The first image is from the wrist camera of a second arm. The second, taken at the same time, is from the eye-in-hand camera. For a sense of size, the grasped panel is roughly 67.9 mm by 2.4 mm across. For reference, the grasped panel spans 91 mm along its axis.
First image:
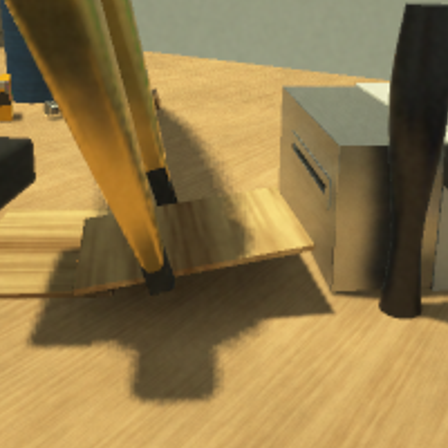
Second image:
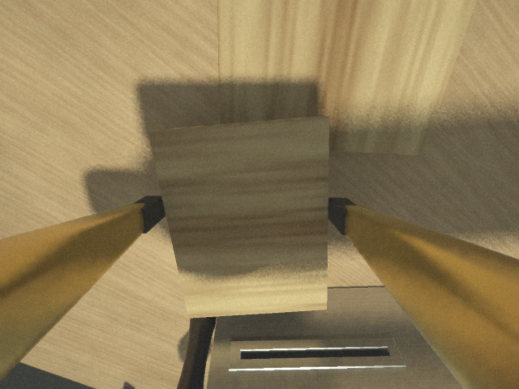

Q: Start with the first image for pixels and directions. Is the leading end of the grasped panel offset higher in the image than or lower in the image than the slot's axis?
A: Lower
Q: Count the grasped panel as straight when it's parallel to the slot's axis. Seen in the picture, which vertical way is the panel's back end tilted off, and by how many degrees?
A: Down, 8°
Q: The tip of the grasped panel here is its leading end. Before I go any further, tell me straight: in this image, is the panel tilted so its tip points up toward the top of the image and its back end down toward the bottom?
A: Yes
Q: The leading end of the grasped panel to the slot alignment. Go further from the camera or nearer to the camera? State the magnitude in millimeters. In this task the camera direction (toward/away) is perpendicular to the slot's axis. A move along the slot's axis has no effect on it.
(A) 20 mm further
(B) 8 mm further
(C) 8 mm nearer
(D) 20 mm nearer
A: A
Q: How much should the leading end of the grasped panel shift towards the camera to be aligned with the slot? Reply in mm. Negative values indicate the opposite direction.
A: -20
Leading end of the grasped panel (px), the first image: (293, 214)
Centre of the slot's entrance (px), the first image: (307, 165)
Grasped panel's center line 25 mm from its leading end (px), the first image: (237, 224)
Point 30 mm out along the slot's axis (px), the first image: (244, 166)
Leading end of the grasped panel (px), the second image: (257, 312)
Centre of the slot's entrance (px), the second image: (314, 352)
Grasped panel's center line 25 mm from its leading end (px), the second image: (252, 270)
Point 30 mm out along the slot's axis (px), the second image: (319, 309)
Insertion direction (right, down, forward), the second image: [0.02, 0.88, 0.48]
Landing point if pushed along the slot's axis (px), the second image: (257, 327)
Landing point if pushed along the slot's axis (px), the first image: (318, 213)
